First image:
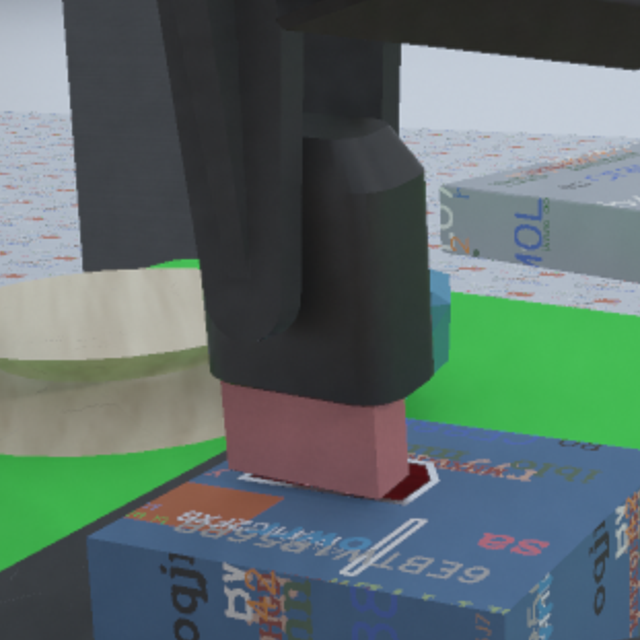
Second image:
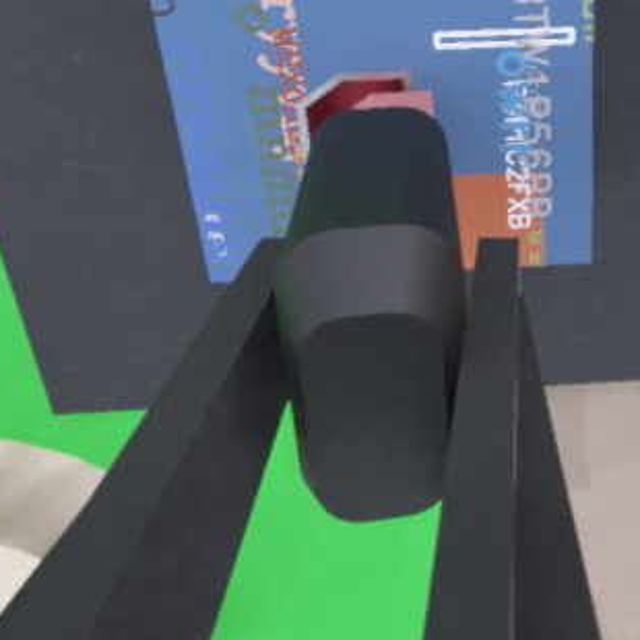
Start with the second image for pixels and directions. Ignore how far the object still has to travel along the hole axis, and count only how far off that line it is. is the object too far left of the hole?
no
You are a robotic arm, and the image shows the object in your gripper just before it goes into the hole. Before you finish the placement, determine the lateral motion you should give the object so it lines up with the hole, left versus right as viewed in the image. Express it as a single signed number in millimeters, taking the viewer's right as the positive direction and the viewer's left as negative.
-4.0 mm
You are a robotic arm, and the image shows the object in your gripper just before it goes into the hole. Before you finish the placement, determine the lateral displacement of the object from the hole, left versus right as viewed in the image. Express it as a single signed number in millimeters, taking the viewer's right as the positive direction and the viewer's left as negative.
+4.0 mm
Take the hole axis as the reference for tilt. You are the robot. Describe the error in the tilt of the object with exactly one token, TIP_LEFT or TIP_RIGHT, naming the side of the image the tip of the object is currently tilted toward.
TIP_LEFT
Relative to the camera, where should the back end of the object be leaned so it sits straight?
Away from the camera
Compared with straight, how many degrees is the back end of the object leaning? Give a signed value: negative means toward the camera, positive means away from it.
-4°
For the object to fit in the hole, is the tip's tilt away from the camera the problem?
Yes
